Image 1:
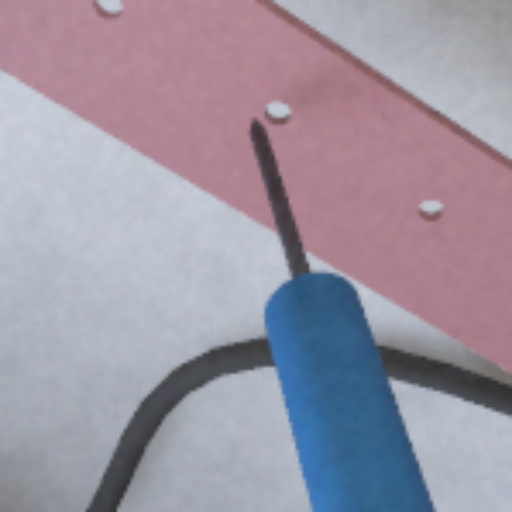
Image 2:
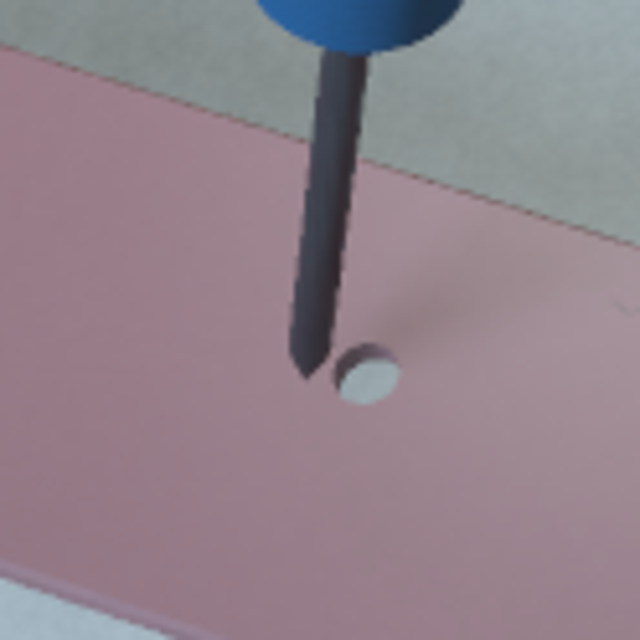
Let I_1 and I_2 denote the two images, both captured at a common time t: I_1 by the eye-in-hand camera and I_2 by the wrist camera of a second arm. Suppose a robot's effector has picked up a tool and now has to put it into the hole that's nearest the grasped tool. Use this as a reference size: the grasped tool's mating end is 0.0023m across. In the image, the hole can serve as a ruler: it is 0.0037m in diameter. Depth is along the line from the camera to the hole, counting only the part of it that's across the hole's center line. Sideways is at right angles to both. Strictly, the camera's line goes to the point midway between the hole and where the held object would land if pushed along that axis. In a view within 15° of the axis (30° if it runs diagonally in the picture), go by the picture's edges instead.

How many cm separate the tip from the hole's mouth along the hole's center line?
0.1 cm
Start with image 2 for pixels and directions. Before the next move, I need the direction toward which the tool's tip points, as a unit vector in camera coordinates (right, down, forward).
[-0.20, 0.51, 0.84]
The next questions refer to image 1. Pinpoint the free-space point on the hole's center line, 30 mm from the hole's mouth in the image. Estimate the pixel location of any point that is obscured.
(252, 250)
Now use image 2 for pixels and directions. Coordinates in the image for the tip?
(306, 377)
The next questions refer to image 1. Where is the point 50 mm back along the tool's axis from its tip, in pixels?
(330, 372)
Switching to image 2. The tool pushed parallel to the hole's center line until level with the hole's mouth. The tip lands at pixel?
(311, 388)
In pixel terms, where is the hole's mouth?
(366, 373)
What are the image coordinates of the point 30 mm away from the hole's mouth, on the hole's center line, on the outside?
(243, 104)
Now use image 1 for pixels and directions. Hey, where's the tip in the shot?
(253, 118)
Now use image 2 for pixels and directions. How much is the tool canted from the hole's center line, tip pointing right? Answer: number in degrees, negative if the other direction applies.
-15
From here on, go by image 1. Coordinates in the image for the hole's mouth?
(277, 113)
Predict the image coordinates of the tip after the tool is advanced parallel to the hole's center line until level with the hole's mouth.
(254, 113)
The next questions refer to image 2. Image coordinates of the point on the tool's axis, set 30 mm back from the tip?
(342, 78)
